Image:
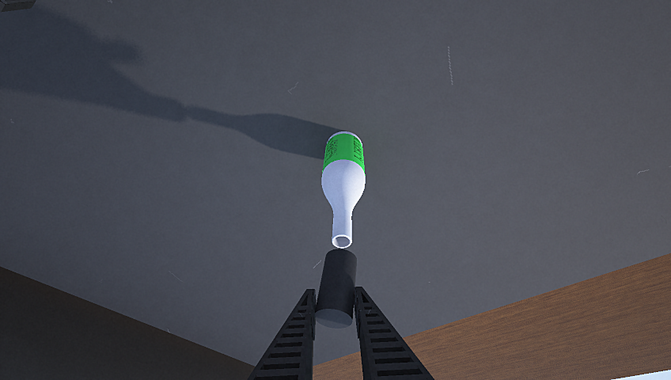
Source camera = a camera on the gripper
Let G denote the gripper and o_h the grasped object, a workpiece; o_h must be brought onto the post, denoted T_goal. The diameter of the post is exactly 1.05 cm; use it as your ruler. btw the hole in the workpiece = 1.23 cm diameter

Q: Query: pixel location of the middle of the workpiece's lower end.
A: (341, 258)
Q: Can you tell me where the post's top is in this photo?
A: (341, 241)
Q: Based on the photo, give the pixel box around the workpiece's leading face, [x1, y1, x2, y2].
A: [325, 248, 357, 268]
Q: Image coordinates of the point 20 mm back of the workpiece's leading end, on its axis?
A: (336, 295)
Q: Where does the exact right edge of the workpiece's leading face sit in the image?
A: (357, 260)
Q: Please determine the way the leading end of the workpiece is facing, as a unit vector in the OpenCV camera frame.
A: [0.13, -0.61, 0.78]
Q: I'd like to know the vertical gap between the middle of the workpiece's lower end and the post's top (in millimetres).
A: 9.7
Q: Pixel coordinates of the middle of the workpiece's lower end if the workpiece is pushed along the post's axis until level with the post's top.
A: (341, 243)
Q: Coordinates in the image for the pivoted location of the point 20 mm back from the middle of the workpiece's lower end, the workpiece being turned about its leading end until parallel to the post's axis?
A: (340, 296)
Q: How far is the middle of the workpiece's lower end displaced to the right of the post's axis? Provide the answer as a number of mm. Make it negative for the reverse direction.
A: -0.1
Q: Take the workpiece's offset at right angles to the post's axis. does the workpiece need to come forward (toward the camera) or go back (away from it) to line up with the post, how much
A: forward, 1.5 mm
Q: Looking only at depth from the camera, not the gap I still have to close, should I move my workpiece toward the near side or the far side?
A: Toward the near side.
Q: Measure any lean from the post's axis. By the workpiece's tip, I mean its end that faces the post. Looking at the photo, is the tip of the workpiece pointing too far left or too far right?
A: It's pointing too far right.
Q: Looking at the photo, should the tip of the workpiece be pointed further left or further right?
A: It should be pointed further left.
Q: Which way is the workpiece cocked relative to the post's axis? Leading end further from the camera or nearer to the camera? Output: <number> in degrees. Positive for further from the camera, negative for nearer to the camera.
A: 0
